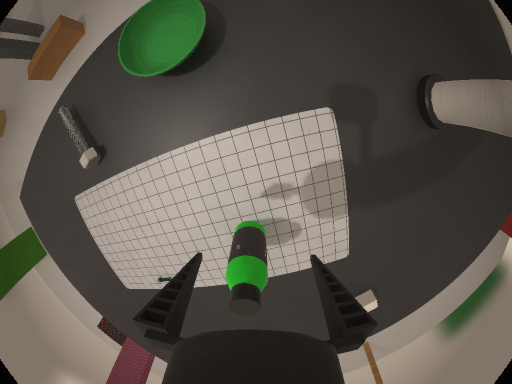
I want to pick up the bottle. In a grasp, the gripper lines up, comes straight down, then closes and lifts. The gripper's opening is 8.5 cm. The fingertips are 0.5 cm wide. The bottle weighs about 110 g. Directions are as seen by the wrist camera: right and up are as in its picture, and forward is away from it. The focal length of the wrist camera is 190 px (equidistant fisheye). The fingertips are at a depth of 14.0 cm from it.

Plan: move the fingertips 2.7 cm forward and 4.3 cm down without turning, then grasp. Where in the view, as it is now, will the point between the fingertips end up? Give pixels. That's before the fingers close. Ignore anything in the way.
(256, 289)

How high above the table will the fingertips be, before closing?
10.1 cm

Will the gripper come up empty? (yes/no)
no

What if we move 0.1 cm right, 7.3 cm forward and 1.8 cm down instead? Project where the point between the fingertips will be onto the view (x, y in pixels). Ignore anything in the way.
(256, 251)

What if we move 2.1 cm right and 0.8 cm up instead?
(284, 247)

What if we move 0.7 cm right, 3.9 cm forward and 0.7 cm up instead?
(263, 236)

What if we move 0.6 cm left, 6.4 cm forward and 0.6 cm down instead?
(250, 243)
